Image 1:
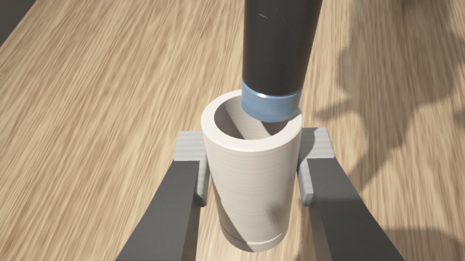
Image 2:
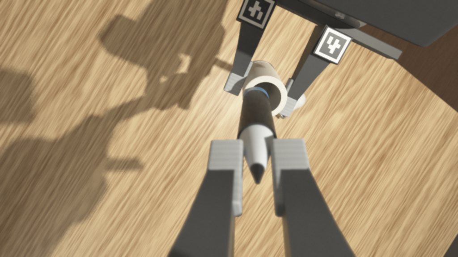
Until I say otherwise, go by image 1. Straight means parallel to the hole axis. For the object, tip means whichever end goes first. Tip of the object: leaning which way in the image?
Left
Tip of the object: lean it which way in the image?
Right
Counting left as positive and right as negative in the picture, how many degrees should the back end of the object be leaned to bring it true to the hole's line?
4°
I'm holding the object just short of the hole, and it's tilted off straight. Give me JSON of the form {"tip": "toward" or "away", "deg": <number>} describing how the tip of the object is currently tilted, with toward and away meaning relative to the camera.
{"tip": "away", "deg": 3}
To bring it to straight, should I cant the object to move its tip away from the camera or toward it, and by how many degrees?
Tip toward the camera, 3°
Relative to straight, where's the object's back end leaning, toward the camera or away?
It's leaning toward the camera.
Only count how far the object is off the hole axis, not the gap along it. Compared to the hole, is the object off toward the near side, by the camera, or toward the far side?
Toward the far side, 2.6 mm.
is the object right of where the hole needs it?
yes
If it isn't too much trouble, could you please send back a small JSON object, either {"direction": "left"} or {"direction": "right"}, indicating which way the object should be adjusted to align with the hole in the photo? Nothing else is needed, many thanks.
{"direction": "left"}
